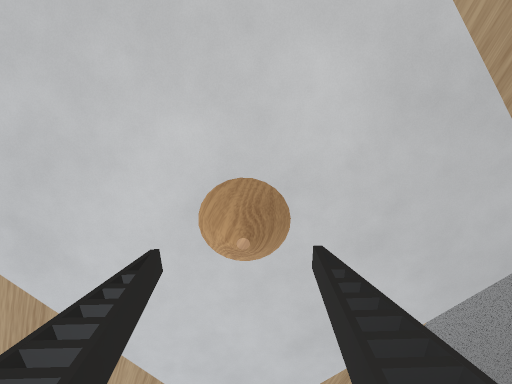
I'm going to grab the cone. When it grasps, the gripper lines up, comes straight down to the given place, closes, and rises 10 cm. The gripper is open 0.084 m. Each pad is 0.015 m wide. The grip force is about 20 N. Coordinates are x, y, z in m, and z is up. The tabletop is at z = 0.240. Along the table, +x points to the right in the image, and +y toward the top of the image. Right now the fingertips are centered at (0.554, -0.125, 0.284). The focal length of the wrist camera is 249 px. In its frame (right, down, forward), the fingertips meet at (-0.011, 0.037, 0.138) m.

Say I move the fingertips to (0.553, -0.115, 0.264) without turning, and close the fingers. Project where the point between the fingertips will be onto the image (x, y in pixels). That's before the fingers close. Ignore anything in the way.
(237, 226)

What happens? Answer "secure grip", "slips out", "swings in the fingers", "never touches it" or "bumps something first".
slips out

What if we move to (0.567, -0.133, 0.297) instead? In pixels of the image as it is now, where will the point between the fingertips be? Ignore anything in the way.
(261, 287)
